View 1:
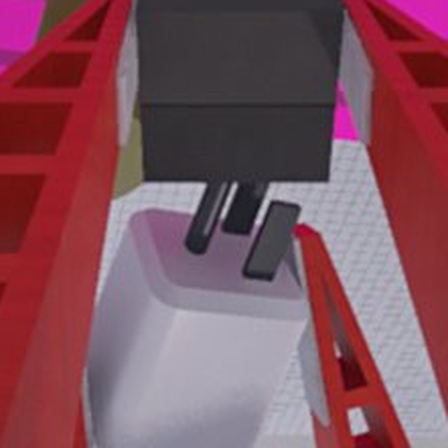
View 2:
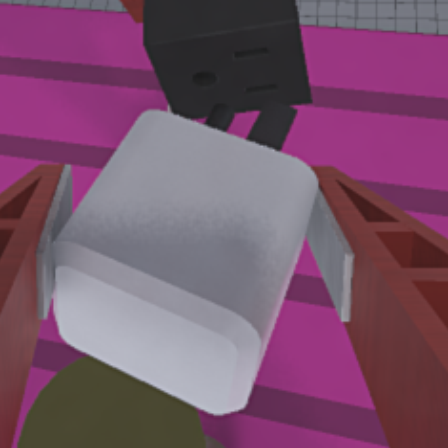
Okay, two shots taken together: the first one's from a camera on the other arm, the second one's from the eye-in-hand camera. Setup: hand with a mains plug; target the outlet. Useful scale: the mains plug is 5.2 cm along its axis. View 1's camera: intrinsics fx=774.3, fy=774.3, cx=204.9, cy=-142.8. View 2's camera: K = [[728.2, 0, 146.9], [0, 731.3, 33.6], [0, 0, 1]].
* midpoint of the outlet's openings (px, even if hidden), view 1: (233, 122)
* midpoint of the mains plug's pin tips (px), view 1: (251, 177)
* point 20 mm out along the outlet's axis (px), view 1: (231, 199)
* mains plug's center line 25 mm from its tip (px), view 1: (205, 292)
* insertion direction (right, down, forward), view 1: [0.00, -0.91, -0.42]
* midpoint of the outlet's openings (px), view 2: (231, 76)
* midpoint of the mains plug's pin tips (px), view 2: (252, 120)
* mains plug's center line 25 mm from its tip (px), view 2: (206, 211)
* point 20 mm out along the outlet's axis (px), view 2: (238, 158)
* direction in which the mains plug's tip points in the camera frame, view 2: [0.42, -0.55, 0.72]
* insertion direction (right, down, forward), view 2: [0.01, -0.76, 0.65]
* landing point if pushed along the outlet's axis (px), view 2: (247, 69)
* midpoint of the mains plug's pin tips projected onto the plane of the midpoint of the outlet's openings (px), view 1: (252, 127)

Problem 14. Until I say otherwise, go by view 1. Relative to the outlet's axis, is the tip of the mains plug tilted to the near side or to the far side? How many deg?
20° to the far side

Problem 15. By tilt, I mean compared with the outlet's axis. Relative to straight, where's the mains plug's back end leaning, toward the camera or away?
It's leaning toward the camera.

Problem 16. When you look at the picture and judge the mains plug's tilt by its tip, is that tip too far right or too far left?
The tip is too far right.

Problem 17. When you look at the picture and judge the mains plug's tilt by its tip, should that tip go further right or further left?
The tip should go further left.

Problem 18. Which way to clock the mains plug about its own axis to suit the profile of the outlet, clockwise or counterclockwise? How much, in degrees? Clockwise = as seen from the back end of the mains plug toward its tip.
15° counterclockwise

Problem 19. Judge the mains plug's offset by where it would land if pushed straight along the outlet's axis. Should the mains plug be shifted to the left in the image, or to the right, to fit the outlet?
It should be shifted to the left.

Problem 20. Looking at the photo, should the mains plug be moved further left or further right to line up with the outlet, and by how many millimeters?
Further left, 3.6 mm

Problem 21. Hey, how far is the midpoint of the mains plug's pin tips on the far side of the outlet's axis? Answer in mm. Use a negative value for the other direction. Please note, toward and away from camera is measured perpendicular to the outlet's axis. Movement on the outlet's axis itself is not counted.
-1.1

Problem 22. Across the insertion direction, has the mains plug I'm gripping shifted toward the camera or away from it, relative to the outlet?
It has shifted toward the camera.

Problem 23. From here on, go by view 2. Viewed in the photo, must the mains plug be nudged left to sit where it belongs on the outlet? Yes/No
Yes

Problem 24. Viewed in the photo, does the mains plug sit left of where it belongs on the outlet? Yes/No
No
